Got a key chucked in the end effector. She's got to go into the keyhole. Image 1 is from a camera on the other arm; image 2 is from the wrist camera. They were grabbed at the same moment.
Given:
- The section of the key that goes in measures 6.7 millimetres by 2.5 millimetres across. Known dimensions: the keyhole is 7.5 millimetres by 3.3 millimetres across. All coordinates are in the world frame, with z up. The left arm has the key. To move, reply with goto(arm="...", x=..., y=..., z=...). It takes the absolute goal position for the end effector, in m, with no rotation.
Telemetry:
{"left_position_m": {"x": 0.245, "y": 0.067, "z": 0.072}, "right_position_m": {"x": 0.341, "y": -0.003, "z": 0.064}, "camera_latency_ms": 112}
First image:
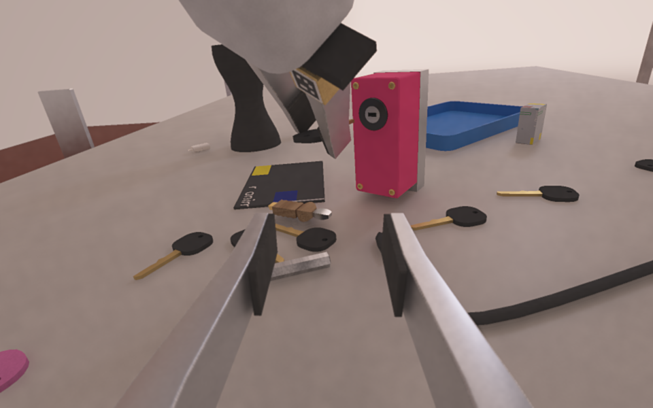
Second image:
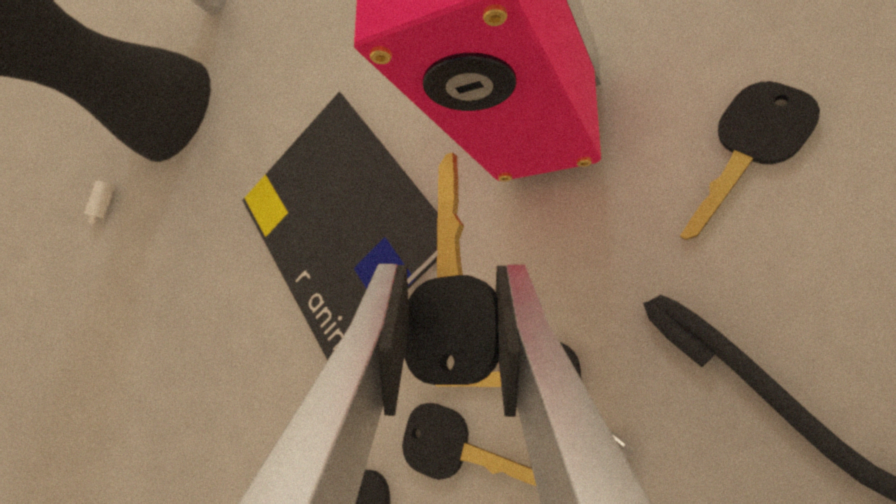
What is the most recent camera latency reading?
112 ms
